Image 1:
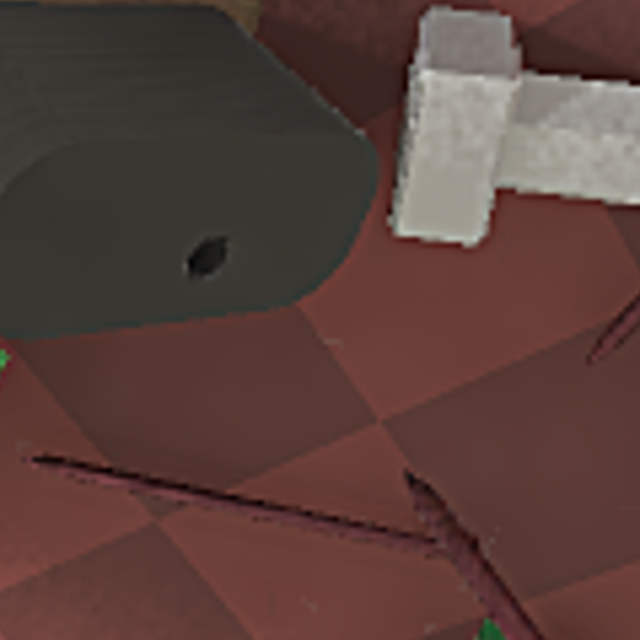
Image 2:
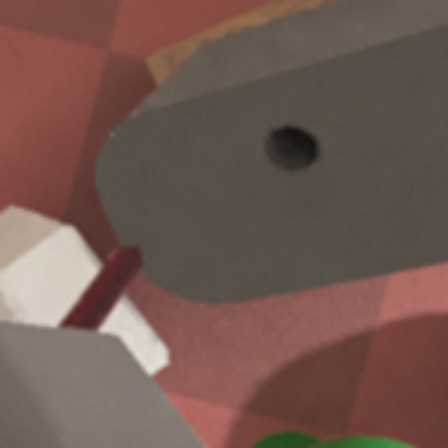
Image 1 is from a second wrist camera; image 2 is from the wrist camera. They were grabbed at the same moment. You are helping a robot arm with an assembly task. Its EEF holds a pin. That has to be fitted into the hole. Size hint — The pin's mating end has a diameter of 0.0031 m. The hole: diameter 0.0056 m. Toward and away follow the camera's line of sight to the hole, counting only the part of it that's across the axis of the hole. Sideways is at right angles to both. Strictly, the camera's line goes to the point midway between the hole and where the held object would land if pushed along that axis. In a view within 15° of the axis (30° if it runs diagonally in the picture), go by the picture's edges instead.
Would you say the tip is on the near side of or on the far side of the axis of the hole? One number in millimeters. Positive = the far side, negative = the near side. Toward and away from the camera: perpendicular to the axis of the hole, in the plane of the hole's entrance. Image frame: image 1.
6.3

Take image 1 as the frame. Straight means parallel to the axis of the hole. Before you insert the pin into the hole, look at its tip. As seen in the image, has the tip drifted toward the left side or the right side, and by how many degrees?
The right side, 6 degrees

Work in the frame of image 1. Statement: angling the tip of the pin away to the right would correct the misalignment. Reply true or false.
false
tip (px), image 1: x=405, y=470
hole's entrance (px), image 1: x=210, y=259
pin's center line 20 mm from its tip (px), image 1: x=504, y=610
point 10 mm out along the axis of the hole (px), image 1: x=254, y=308
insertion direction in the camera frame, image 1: [-0.47, -0.67, 0.57]
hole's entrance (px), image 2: x=289, y=150
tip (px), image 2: x=137, y=246
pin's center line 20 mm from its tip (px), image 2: x=87, y=315
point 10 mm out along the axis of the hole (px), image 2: x=267, y=180
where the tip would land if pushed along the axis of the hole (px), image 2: x=231, y=132
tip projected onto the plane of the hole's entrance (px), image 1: x=233, y=282

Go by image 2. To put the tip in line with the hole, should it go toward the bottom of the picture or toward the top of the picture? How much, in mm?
down, 0.4 mm

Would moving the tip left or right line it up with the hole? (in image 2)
right

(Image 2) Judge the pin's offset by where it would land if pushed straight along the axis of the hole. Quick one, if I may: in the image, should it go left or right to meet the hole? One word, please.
right
